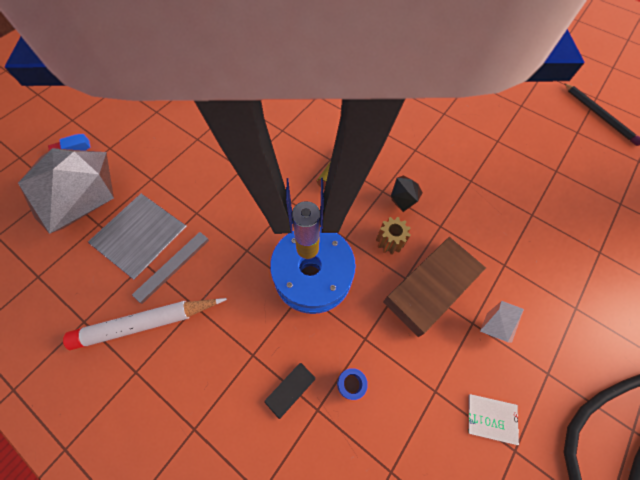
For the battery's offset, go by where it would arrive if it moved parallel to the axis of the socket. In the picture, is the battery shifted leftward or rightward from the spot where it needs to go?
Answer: It's shifted leftward.
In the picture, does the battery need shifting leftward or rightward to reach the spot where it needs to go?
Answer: It needs shifting rightward.
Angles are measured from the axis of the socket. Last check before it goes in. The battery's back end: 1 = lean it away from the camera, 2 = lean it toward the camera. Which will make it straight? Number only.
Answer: 1
